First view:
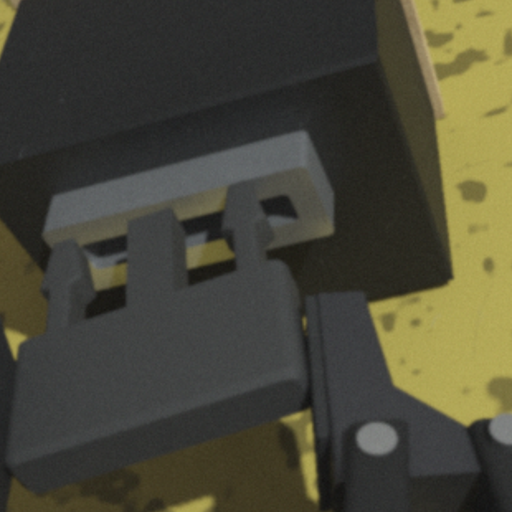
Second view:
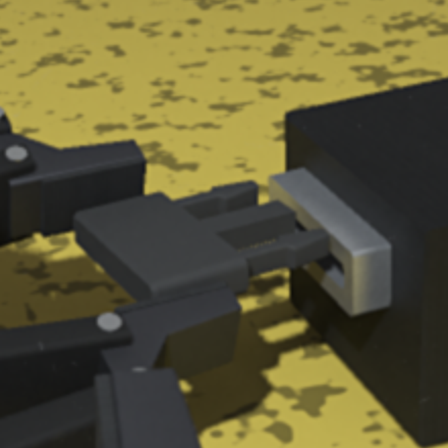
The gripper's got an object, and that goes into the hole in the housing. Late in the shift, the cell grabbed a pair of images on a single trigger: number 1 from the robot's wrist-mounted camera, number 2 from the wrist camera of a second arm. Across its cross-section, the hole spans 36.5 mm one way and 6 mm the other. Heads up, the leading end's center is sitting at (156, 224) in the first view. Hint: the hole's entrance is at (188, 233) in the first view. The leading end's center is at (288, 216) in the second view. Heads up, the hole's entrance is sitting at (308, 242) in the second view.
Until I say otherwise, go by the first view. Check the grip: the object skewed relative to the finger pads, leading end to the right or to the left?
Left

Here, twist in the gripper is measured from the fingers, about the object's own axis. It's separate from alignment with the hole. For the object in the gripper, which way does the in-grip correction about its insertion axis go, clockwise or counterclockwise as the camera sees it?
clockwise

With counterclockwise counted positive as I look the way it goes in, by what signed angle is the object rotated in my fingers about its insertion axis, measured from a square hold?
16°

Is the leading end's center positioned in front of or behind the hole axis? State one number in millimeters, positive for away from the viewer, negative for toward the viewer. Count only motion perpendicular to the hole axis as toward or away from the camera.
-4.3

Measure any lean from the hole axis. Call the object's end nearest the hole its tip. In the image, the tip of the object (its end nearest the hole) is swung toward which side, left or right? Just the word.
left

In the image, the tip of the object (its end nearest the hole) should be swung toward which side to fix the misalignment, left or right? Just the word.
right

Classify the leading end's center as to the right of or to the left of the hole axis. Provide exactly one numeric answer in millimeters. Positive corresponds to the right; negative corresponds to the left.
-5.1

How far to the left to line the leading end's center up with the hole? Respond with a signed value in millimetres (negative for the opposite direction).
-5.1

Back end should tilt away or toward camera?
away

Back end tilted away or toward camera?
toward
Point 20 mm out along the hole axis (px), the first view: (176, 326)
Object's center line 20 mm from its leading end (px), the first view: (158, 311)
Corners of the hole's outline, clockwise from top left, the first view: (78, 245), (287, 193), (300, 220), (96, 270)
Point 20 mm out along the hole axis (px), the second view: (224, 262)
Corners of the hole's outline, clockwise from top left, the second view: (276, 199), (343, 264), (343, 290), (276, 223)
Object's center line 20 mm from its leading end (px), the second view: (208, 237)
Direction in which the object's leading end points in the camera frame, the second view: [0.89, -0.29, 0.34]
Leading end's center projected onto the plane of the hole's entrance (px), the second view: (303, 212)
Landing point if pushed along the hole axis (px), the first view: (159, 208)

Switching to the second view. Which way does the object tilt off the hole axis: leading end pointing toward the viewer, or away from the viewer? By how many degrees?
9 degrees away

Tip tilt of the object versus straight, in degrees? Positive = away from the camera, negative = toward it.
+9°
